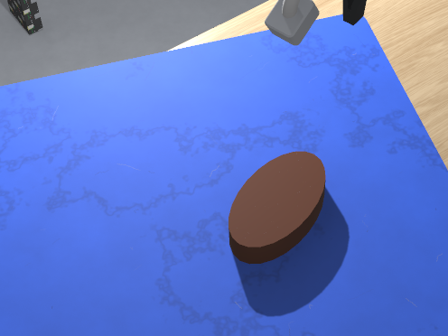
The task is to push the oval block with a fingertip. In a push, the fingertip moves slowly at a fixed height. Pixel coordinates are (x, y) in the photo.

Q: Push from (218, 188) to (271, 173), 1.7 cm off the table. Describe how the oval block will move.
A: It slides, and turns clockwise by about 15° (seen from above).
